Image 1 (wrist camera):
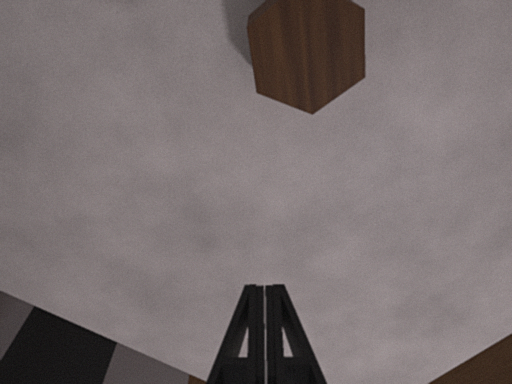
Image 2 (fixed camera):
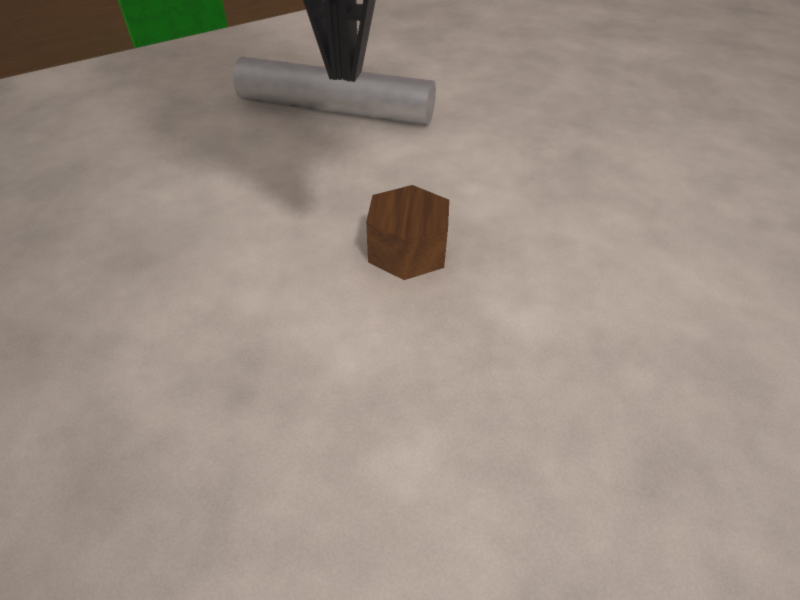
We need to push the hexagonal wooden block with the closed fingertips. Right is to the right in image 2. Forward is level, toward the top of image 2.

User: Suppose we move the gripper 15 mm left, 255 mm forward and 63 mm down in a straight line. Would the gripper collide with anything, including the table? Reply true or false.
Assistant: false
